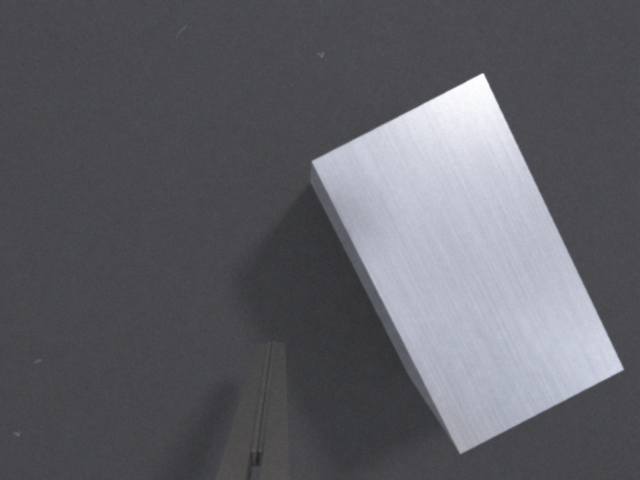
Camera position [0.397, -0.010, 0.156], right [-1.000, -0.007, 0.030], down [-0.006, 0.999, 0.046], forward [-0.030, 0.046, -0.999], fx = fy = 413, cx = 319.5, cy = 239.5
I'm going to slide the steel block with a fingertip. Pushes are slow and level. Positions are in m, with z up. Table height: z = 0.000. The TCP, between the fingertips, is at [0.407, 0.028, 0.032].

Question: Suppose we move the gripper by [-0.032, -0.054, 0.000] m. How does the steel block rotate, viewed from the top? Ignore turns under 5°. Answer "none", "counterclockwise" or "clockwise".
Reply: clockwise

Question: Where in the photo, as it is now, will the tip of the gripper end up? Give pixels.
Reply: [380, 171]

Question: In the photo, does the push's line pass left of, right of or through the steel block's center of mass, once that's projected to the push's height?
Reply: Left of it

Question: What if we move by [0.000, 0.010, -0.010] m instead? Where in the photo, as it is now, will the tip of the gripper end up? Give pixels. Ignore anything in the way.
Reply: [274, 369]
